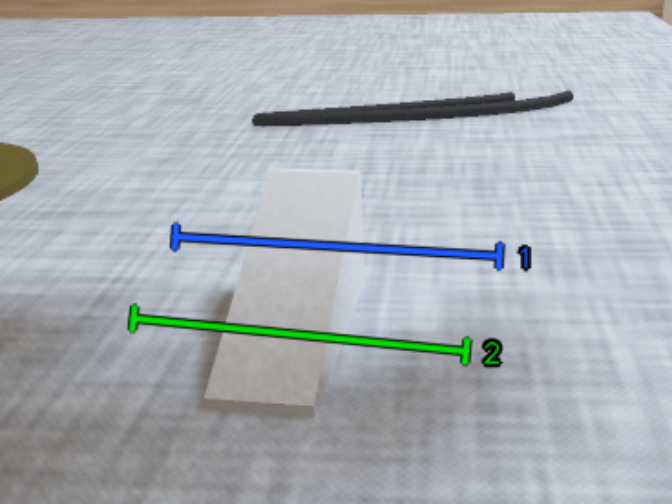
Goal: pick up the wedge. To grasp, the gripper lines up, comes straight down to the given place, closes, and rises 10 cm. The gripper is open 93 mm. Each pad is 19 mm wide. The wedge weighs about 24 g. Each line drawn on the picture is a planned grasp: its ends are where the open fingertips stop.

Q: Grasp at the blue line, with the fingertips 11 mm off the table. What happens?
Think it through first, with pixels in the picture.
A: Open fingertips: (175, 236) and (499, 256)
Way in: clear.
The fingers overlap it by 22 mm from their tips.
Width at the pads: 23 mm
Once gripped, the pads press on it head-on.
Weight: about 24 g
Center of mass: (301, 280), 19 mm horizontally from the middle of where it's gripped
The pads can hold that.
Answer: It's held firmly, and lifts cleanly.
